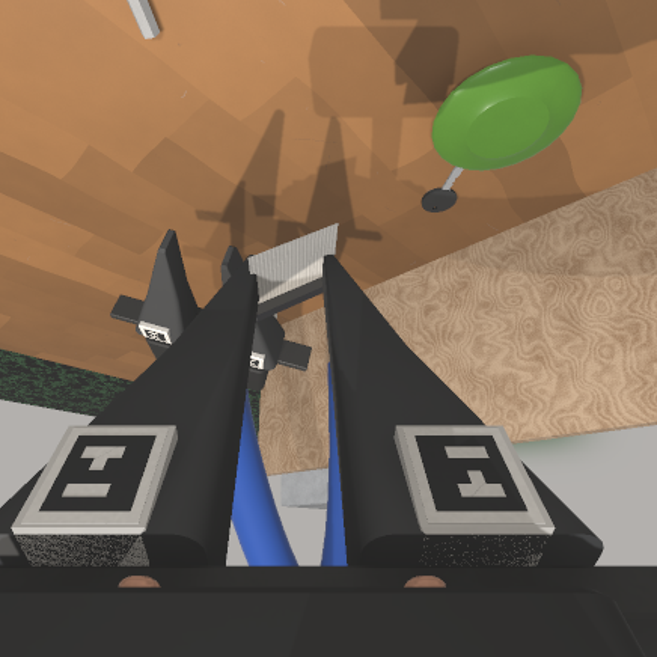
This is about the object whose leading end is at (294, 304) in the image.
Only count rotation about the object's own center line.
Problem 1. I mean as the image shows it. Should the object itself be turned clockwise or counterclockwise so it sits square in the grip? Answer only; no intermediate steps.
clockwise
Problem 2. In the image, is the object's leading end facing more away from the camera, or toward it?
away
